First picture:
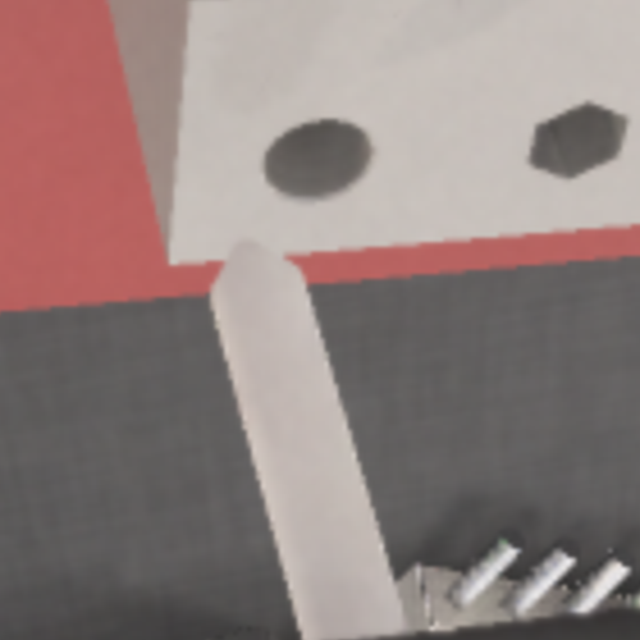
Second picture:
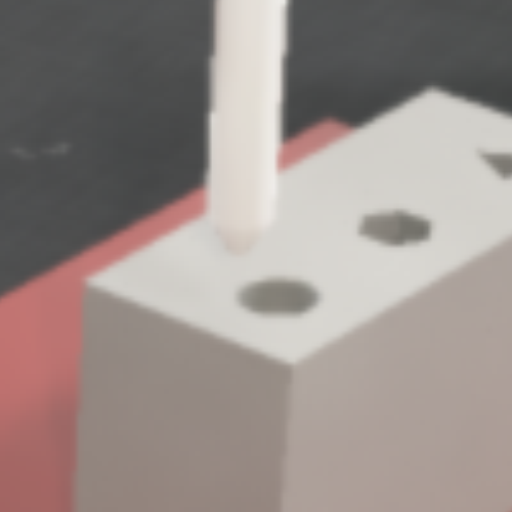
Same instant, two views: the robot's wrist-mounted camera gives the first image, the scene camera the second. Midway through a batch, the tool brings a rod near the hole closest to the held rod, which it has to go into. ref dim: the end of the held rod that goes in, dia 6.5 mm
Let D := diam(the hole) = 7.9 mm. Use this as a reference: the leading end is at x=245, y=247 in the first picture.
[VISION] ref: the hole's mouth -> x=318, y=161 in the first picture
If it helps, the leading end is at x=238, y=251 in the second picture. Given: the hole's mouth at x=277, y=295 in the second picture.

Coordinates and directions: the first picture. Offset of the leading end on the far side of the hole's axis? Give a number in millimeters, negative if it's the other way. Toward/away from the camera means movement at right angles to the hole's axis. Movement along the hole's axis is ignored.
-1.9
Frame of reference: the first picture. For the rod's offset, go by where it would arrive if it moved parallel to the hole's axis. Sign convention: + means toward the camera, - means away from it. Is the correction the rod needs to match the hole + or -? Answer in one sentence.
The correction is -.
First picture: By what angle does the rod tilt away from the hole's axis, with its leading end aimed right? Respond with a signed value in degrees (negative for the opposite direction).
-1.5
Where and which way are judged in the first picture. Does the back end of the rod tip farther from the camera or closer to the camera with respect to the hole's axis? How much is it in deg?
Closer, 1.4°
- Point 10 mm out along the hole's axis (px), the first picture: x=347, y=269
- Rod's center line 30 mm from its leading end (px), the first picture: x=344, y=596
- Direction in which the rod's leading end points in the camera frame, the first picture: [-0.23, -0.82, 0.52]
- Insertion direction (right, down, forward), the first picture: [-0.21, -0.84, 0.50]
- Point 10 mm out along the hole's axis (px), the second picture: x=283, y=204
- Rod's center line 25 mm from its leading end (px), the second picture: x=250, y=11
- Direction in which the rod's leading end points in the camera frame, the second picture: [0.05, 0.83, 0.56]
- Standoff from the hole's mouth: 7.4 mm
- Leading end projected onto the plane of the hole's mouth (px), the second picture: x=234, y=319
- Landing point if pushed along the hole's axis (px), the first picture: x=225, y=168
